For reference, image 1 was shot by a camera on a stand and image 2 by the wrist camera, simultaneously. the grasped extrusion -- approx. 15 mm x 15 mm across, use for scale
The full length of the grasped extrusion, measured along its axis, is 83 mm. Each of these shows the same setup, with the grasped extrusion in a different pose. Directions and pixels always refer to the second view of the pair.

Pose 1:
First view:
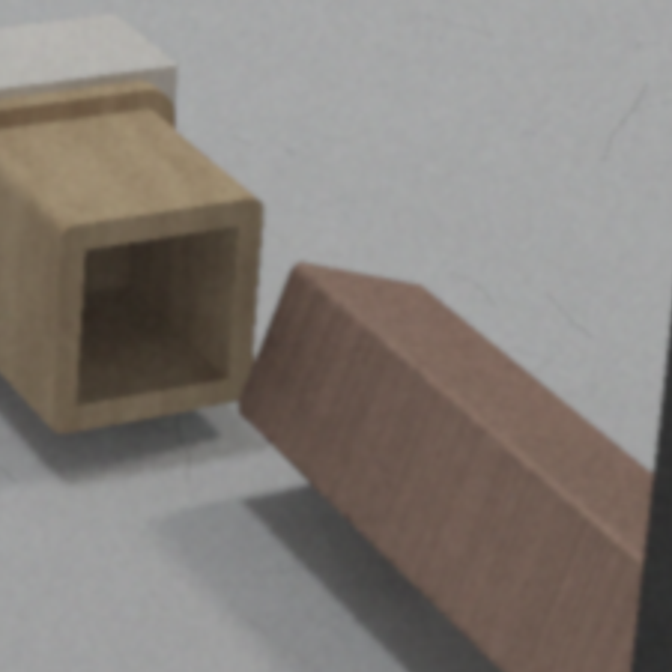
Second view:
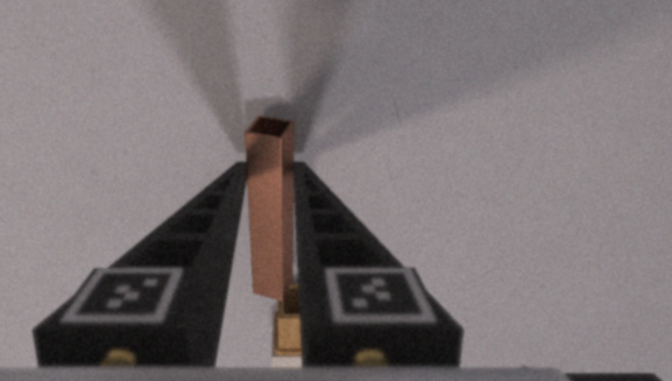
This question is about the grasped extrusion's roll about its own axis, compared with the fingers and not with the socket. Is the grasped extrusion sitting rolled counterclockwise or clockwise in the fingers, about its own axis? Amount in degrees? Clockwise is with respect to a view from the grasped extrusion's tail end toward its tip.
18.7 deg clockwise
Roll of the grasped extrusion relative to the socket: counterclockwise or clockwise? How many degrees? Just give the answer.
18.7 deg clockwise
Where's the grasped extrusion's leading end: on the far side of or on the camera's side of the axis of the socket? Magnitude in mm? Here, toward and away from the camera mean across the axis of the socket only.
0.7 mm to the far side
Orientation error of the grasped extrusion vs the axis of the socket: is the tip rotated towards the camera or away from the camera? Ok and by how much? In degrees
0.4 deg towards
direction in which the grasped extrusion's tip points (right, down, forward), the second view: [0.00, 0.86, 0.51]

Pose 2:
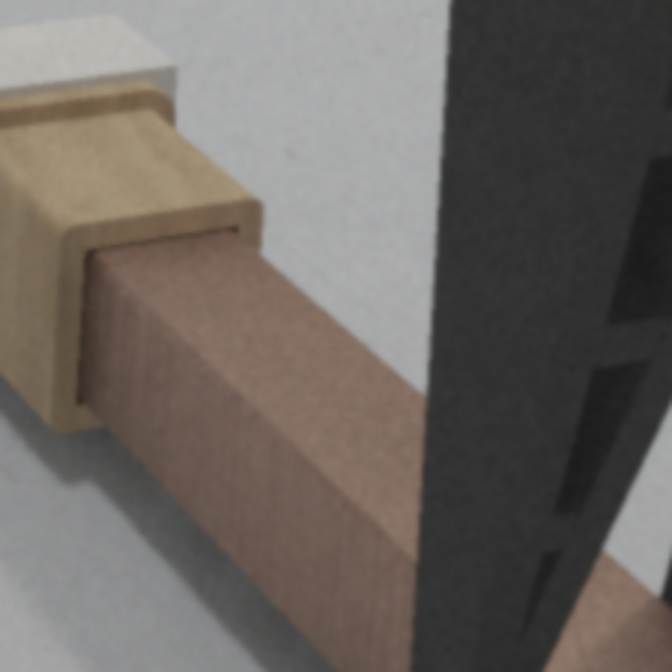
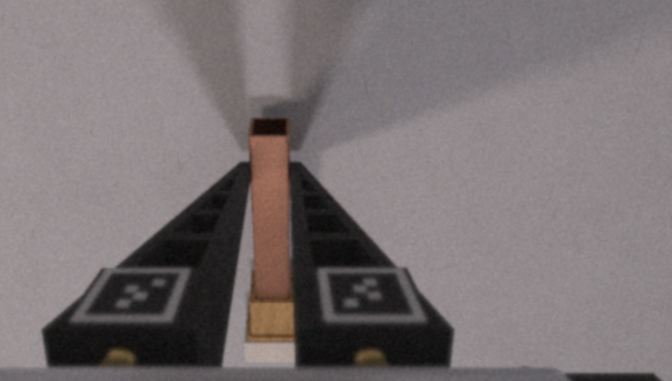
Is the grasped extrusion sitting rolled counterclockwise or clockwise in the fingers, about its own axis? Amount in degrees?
0.0 deg
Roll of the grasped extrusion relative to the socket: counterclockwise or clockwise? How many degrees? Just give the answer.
0.0 deg
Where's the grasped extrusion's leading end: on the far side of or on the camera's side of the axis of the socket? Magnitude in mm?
0.0 mm
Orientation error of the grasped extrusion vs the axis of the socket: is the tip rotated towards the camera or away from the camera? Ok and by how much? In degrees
0.0 deg
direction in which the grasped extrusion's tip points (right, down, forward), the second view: [0.00, 0.86, 0.51]

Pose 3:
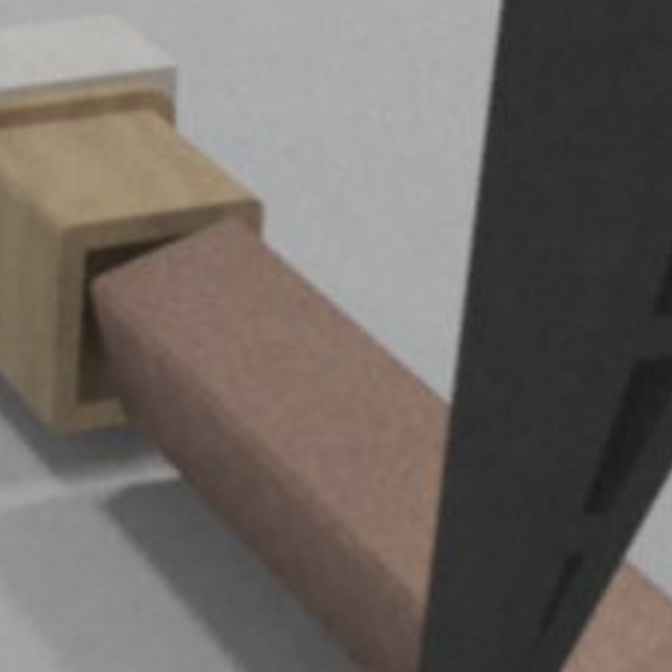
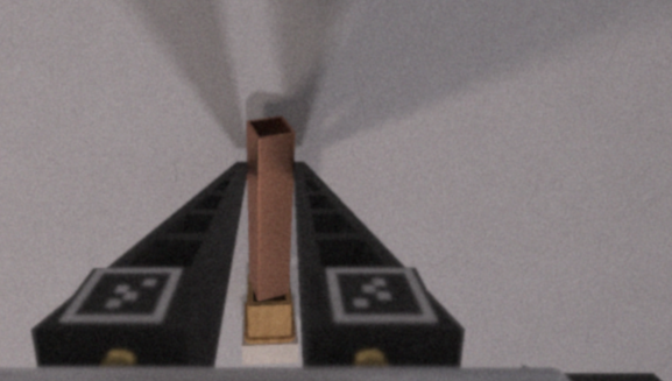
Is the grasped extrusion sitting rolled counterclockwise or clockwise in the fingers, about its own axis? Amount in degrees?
20.0 deg counterclockwise
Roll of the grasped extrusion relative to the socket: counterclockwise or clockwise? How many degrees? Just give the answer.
16.9 deg counterclockwise
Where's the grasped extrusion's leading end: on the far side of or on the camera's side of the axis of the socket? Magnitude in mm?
1.7 mm to the camera's side
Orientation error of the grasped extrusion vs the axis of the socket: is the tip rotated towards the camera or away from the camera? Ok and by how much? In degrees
0.1 deg away
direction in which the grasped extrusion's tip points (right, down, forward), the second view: [-0.02, 0.86, 0.51]
